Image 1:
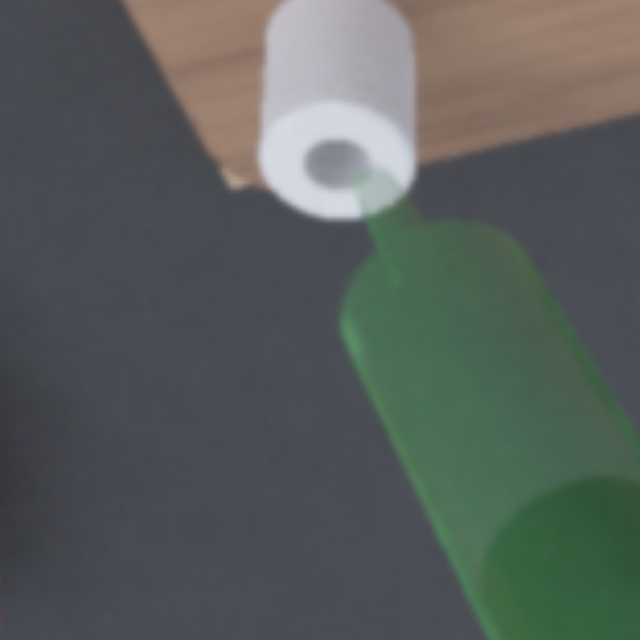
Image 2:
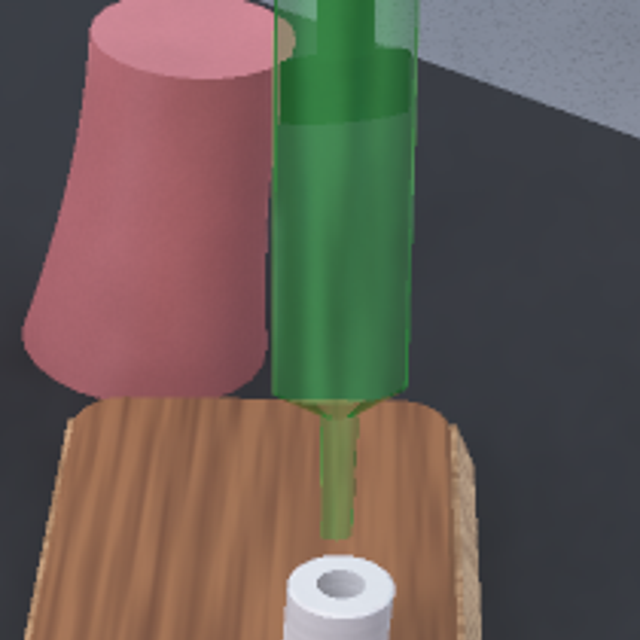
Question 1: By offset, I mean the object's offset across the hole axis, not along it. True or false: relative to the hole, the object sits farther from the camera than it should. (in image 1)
False
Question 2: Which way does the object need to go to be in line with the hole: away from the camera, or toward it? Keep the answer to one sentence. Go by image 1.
It needs to go away from the camera.
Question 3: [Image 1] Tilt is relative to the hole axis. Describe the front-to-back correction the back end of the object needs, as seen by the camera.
Leaning away from the camera
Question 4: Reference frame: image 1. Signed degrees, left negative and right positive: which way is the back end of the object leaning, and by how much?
+16°
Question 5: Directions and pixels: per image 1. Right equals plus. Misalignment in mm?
2.8 mm
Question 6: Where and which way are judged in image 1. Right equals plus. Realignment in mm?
-2.8 mm
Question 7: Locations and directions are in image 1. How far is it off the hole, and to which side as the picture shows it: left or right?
2.8 mm to the right
